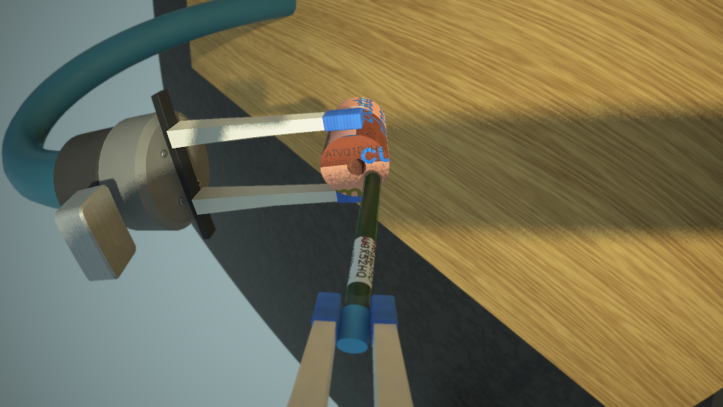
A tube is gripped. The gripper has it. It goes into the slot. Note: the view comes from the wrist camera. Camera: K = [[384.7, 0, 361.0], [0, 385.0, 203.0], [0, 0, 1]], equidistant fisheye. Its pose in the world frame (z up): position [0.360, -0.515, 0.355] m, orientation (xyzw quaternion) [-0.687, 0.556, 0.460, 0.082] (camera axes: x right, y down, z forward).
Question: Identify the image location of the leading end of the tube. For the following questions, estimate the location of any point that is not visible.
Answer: (373, 177)
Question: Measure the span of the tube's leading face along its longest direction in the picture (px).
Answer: 16 px
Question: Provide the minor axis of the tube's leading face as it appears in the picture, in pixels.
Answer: 13 px
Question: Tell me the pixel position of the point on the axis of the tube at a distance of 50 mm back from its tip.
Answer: (364, 248)
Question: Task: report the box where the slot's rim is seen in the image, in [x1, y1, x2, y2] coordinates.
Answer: [347, 158, 366, 175]
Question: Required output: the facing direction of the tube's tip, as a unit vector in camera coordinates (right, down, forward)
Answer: [0.10, -0.64, 0.76]
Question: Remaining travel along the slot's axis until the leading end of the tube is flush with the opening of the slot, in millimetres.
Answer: 2.4 mm
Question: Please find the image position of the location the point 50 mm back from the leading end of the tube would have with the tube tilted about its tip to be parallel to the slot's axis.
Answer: (373, 237)
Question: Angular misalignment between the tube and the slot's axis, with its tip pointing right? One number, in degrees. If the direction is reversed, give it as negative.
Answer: +4
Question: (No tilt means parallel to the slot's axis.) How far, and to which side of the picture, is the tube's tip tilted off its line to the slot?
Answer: 4° to the right
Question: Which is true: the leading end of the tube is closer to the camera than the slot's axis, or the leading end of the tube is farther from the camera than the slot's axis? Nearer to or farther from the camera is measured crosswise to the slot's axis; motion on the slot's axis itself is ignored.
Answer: Farther
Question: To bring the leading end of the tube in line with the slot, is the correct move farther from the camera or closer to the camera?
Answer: Closer
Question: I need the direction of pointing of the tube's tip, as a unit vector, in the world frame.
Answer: [0.12, 0.64, -0.75]
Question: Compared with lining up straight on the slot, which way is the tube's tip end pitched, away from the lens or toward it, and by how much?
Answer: Toward the lens, 7°
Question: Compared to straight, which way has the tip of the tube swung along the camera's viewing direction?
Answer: Toward the camera
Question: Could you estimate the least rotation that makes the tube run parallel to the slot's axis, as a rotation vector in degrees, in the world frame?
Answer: [4, 5, 5]
